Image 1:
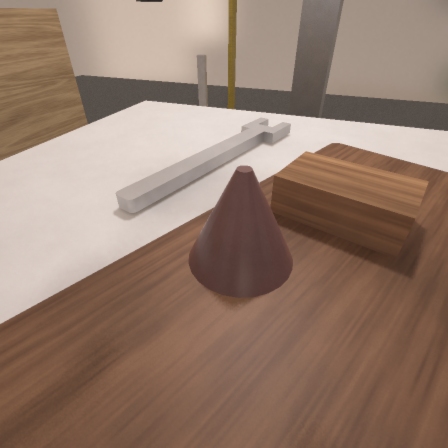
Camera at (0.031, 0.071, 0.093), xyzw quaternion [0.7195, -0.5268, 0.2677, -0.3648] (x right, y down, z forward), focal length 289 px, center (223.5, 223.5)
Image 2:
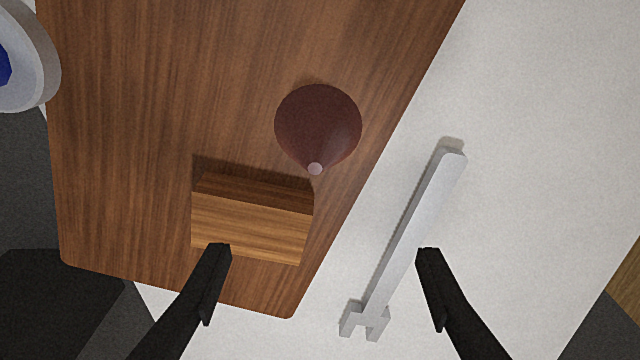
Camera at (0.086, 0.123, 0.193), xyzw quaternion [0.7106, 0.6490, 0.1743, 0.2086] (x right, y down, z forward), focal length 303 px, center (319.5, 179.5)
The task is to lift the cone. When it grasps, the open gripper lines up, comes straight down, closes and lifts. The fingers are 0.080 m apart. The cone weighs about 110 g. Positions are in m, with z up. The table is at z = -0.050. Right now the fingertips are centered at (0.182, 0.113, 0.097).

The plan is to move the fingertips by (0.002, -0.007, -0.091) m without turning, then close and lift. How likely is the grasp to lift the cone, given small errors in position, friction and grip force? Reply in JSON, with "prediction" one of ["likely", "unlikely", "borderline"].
{"prediction": "borderline"}
